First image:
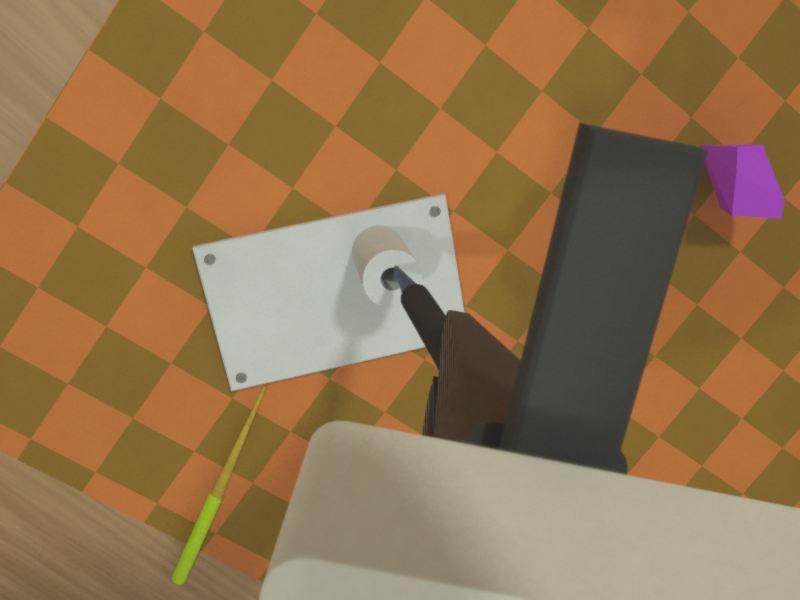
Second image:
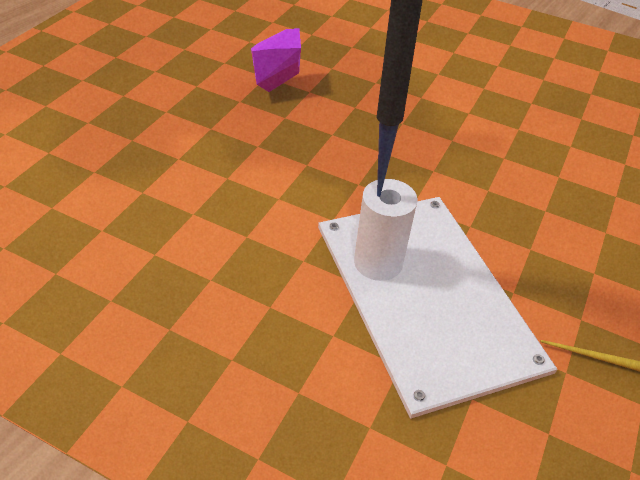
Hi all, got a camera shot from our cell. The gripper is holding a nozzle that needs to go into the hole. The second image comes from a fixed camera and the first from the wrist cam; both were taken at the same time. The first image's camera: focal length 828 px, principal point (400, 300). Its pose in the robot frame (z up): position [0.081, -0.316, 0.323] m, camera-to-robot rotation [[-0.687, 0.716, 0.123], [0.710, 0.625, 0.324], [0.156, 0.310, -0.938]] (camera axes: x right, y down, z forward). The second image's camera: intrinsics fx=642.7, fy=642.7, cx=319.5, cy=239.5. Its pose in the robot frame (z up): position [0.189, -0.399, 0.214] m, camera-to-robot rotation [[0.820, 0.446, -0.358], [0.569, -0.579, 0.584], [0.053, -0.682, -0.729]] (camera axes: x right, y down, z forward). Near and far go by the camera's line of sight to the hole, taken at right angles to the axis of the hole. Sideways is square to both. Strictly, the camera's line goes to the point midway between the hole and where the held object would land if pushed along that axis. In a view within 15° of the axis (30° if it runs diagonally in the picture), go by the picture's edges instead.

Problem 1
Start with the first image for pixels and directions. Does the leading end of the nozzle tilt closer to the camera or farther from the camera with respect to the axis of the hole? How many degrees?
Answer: 0 degrees
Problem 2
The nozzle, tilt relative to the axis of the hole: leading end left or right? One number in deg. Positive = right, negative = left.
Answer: -1
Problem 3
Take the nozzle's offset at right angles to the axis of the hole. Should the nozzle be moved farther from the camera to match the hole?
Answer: Yes
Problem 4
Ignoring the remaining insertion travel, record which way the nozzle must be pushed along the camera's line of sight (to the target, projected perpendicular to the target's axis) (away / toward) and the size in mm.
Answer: Away, 3 mm
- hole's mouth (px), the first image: (392, 279)
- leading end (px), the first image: (395, 267)
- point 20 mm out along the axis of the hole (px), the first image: (401, 296)
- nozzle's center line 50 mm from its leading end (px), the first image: (423, 311)
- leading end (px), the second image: (378, 195)
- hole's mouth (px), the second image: (390, 197)
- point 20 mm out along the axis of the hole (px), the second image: (397, 157)
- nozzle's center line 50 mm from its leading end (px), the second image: (394, 85)
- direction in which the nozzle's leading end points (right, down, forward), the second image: [-0.04, 0.69, 0.72]
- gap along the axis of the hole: 0 mm
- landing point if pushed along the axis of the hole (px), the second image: (378, 195)
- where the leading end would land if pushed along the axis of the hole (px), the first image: (395, 267)
